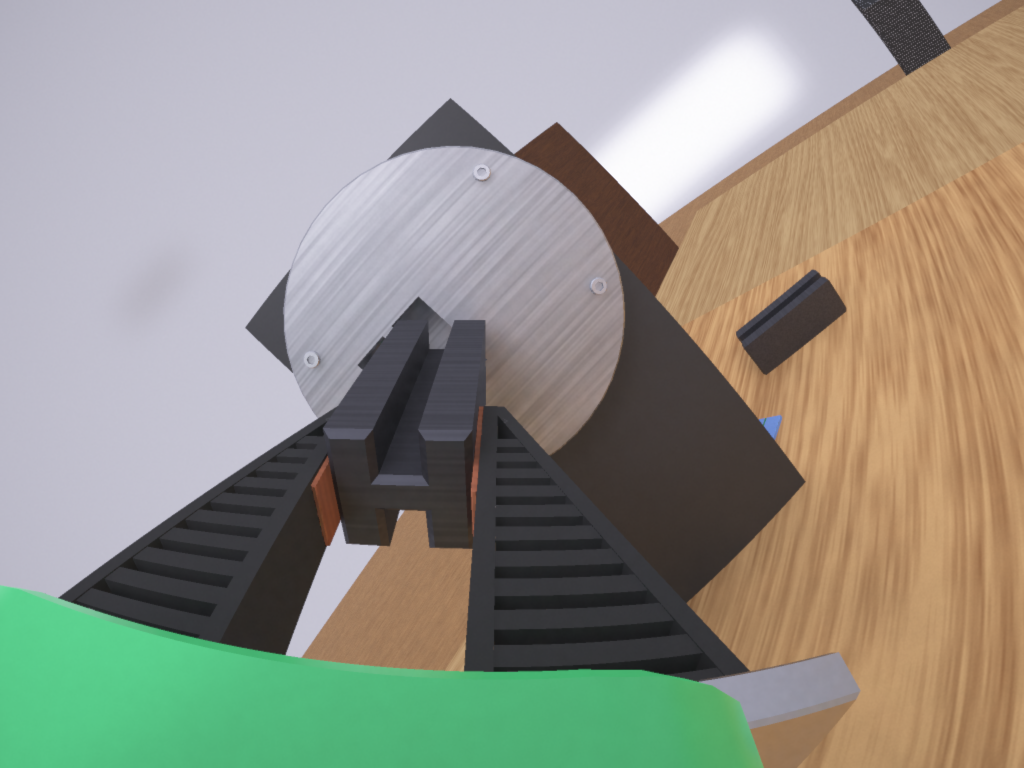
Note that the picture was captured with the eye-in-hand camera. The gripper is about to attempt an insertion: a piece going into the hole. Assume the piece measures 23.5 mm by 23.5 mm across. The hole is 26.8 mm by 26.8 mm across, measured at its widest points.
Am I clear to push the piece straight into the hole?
Not yet. Swing the piece's tail end 4° right and 10° up in the image, pivoting on its tip. Turn it 46° counterclockwise, as seen from its tail end. Shift the piece 6.6 mm left and 1.4 mm down in the image. Then push it straight in.
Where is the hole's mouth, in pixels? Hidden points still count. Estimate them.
(421, 362)
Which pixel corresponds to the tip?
(443, 359)
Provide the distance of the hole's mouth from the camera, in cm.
14.5 cm
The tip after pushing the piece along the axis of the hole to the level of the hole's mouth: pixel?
(444, 356)
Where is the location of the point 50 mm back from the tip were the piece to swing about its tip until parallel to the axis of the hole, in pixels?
(432, 405)
